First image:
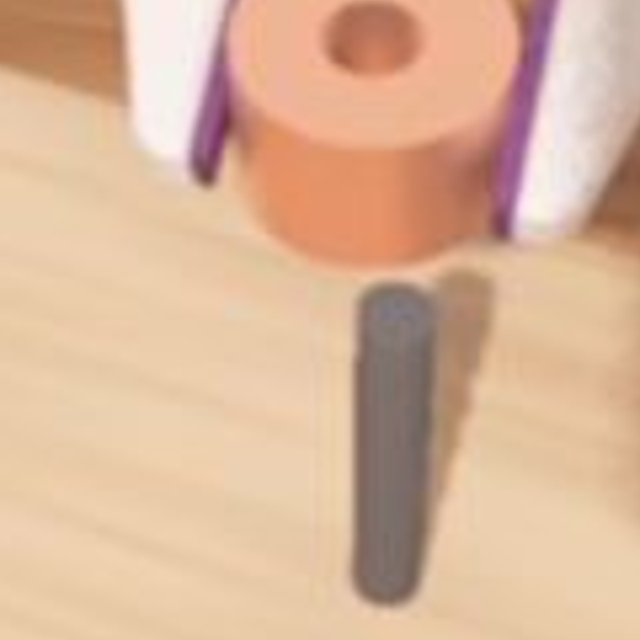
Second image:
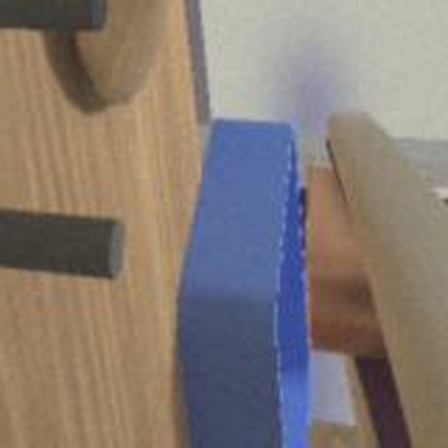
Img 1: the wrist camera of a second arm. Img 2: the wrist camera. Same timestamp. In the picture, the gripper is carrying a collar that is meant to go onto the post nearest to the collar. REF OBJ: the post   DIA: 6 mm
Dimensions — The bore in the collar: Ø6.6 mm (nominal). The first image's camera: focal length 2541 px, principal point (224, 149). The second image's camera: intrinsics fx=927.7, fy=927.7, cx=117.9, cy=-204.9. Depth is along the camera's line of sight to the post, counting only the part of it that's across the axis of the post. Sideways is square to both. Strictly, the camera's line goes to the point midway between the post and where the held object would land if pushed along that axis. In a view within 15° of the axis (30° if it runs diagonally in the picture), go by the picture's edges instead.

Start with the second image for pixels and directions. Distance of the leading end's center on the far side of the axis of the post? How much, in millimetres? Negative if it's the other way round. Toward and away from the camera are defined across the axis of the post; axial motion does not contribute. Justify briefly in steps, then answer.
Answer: The second image: leading end at (311, 252), post at (117, 249)
The first image: leading end at (370, 165), post at (395, 312)
Let g be the gap along the axis, d the offset away from the second image's camera, and s the offset downward in the second image
s ≈ -1.5 mm
In the second image it looks 20.6 mm out along the axis: 0.97 g + 0.25 d = 20.6
In the first image it looks -2.0 mm across the axis (right is positive): -0.8 d - 0.61 s = -2.0
Solving: g = 20.3 mm, d = 3.6 mm
Final answer: 3.6
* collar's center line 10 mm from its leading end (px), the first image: (372, 61)
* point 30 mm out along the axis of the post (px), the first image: (405, 27)
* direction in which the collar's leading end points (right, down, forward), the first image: [0.03, 0.65, 0.76]
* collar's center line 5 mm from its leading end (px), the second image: (359, 257)
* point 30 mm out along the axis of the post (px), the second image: (407, 278)
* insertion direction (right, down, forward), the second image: [-0.97, 0.03, 0.26]
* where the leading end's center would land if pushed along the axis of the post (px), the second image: (126, 235)
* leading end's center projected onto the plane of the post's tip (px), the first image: (366, 349)
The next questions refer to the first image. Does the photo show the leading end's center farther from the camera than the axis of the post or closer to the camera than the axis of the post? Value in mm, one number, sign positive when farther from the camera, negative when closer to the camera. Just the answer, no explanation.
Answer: -3.3
